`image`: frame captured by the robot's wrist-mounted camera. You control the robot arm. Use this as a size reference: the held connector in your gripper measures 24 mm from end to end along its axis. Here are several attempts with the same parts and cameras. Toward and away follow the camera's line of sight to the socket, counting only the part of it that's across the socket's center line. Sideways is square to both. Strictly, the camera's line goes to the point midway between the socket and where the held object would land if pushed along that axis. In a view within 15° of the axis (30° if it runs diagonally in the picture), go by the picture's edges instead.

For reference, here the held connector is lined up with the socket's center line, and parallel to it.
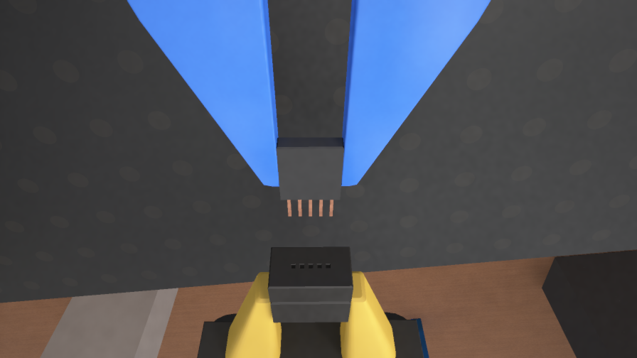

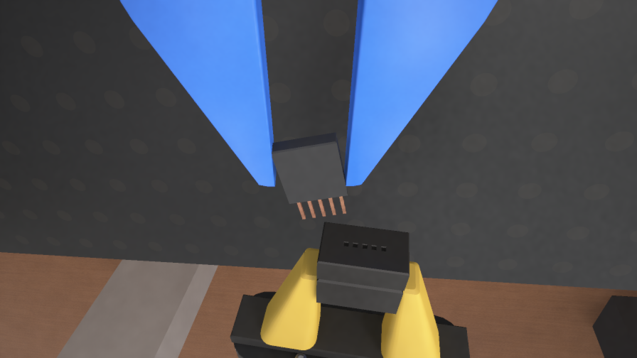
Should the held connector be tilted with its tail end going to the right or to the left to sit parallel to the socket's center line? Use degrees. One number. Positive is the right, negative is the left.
12
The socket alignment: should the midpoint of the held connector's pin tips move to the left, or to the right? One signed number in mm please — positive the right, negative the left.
11.2

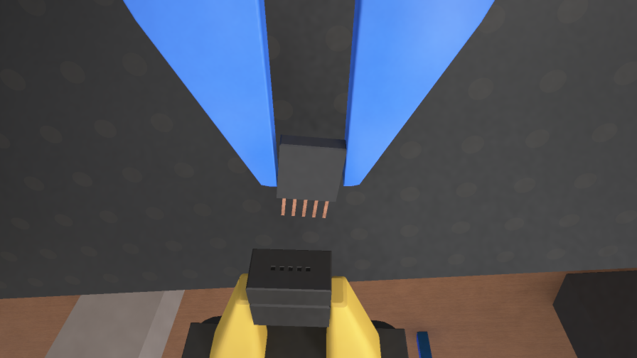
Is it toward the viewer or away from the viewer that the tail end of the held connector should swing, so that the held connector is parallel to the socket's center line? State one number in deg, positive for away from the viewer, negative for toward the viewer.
1
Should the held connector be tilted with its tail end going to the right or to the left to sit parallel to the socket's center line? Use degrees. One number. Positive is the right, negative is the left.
-6
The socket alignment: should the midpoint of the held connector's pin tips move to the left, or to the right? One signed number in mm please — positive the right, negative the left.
-4.1

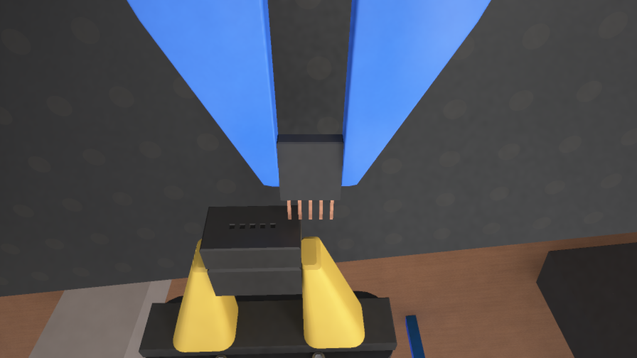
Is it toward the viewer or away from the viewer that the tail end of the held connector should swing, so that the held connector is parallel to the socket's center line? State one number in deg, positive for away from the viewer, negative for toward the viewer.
-6
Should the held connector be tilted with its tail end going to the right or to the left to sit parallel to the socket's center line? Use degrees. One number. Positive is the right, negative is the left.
-1
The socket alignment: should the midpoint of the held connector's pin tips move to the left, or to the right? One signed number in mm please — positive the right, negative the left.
-14.4

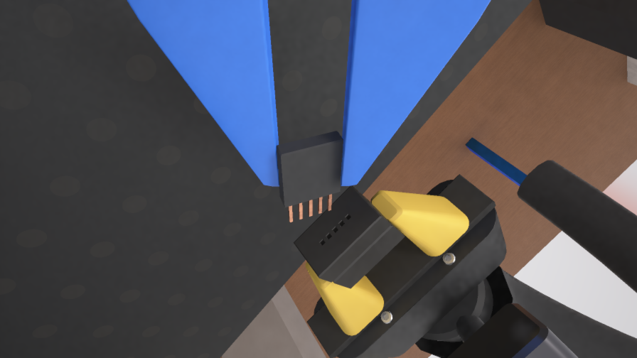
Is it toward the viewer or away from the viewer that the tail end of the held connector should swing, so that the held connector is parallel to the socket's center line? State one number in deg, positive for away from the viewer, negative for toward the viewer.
11
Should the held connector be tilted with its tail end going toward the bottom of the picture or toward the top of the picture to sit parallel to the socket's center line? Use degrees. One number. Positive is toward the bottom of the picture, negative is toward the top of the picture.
33
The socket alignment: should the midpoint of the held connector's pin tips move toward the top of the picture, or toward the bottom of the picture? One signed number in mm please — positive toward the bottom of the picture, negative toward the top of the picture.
0.0
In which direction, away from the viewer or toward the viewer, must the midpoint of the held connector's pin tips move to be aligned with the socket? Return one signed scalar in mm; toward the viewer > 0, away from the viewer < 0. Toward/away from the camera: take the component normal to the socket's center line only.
-0.1
